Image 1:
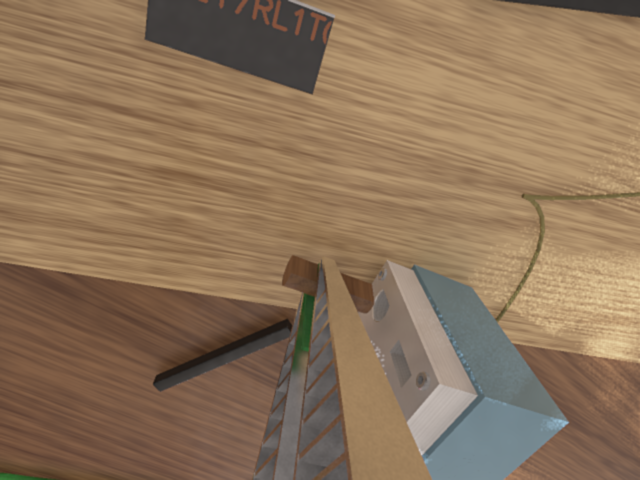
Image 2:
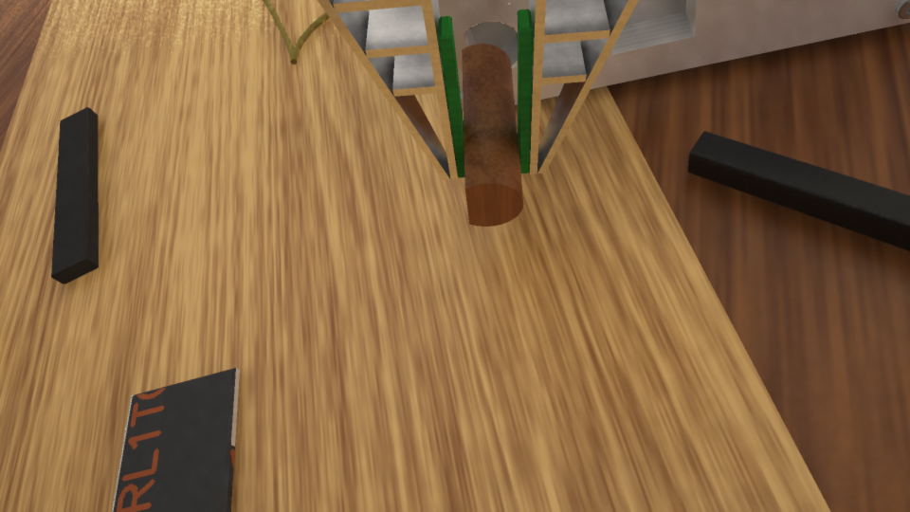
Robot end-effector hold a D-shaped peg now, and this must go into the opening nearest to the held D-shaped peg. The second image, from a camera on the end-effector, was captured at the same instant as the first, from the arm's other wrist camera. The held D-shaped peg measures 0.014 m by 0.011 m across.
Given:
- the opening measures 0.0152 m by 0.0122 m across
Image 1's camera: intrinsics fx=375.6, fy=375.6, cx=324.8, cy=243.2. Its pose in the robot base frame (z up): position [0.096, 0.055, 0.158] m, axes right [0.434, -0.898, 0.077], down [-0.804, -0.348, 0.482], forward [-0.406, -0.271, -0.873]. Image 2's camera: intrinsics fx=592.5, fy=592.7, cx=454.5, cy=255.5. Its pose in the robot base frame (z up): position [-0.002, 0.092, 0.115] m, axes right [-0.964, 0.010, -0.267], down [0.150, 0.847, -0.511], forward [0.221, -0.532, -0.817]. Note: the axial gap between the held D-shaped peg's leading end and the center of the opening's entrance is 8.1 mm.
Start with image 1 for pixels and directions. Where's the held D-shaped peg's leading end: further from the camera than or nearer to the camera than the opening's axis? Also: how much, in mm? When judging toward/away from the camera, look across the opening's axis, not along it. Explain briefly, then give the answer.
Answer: Image 1: tip at (368, 298), opening at (380, 305)
Image 2: tip at (481, 69), opening at (490, 50)
Let g be the gap along the axis, d the offset away from image 1's camera, and s the offset downward in image 1
s ≈ -0.9 mm
In image 1 it looks 6.0 mm out along the axis: 0.89 g + 0.45 d = 6.0
In image 2 it looks -2.4 mm across the axis (right is positive): 0.65 d + 0.76 s = -2.4
Solving: g = 8.1 mm, d = -2.6 mm
Final answer: nearer, 2.6 mm
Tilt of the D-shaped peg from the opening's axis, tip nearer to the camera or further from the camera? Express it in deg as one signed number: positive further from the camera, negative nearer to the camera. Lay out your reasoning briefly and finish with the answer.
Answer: Tip at (368, 298)
30 mm back along its center line: (308, 277)
If it were straight, that would be at (308, 277)
The difference has a component of 0.0 px further from the camera
At about 0.61 px/mm, that's 0.0 / 0.61 = 0.0 mm
Its rear end leans asin(0.0 / 30) = 0° that way
Final answer: 0
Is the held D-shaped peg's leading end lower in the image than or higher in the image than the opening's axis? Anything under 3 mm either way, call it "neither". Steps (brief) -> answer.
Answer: Tip at (368, 298), opening at (380, 305)
Gap along the axis ≈ 8.1 mm
Pushed straight in, it lands at (384, 304)
Its miss has a component of 1.9 px toward the top of the picture
Scale that way ≈ 2.18 px/mm
Offset = 1.9 / 2.18 = 0.9 mm
Final answer: neither
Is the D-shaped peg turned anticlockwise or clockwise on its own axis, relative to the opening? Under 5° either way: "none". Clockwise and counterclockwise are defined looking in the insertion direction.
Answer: clockwise
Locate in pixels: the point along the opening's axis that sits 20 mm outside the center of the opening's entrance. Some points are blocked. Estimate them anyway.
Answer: (342, 291)
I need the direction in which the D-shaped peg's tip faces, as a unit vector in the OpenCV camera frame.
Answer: [0.90, 0.35, 0.27]
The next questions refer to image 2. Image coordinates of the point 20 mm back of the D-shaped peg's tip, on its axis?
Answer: (484, 132)
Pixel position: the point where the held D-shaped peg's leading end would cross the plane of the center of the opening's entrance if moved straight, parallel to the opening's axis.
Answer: (479, 46)
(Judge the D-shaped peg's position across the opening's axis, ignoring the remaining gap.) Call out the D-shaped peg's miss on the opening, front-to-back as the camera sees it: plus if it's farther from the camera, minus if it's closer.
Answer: -1.5 mm
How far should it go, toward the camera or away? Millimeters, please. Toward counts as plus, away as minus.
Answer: -1.5 mm
